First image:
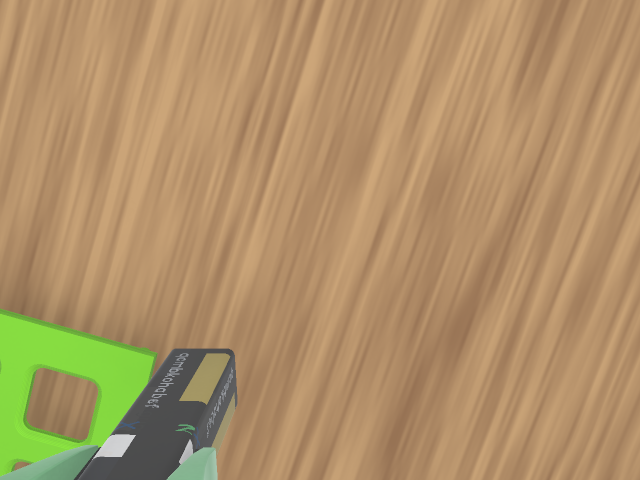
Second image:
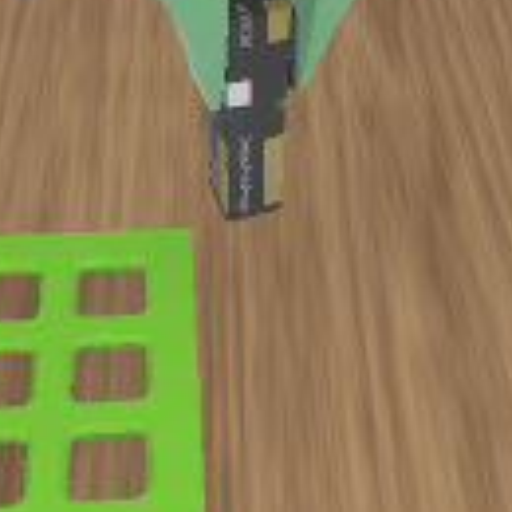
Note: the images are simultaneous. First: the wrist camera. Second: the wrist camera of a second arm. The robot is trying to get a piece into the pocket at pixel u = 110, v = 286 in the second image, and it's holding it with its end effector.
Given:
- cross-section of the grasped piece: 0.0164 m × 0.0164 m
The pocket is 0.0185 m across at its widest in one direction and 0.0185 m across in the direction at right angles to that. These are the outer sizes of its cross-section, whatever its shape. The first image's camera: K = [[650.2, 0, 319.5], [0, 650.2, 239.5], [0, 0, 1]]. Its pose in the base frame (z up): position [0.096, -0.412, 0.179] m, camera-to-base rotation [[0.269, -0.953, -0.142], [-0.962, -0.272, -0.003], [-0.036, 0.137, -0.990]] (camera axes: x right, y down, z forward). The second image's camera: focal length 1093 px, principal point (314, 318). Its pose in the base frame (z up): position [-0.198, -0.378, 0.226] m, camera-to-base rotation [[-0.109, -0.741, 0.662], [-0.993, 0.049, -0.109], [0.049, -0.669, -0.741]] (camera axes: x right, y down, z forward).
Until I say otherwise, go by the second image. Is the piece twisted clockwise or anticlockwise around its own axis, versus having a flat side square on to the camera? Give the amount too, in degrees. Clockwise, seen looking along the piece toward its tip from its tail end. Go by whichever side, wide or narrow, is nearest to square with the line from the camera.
21.2° anticlockwise

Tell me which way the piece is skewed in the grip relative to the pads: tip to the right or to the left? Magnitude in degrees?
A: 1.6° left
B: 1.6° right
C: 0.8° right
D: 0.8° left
A

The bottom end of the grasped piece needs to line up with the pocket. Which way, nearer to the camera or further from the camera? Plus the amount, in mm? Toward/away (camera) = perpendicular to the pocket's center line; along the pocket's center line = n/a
22.9 mm nearer

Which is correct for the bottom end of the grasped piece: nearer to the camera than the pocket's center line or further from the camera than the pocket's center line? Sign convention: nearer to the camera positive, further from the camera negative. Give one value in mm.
-22.9

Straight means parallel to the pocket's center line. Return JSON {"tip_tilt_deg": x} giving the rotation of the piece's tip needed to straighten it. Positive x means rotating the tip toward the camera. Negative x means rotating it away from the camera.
{"tip_tilt_deg": 5.4}

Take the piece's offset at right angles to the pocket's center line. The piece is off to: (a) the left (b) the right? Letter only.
b

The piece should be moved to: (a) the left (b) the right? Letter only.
a

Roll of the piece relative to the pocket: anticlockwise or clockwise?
Anticlockwise

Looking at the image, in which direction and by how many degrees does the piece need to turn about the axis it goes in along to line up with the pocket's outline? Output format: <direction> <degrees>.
clockwise 17.0
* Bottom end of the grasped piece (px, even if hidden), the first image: (204, 377)
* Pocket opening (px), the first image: (57, 408)
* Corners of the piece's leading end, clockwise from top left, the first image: (172, 349), (232, 349), (236, 405), (177, 405)
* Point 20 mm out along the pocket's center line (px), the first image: (21, 440)
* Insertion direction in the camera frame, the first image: [0.04, -0.14, 0.99]
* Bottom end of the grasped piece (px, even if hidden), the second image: (245, 196)
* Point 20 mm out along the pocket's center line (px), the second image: (103, 232)
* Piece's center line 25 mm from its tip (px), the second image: (245, 130)
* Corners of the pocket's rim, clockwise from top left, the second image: (76, 263), (145, 260), (146, 310), (74, 313)
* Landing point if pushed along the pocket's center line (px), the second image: (245, 221)
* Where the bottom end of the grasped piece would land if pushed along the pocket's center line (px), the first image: (211, 365)
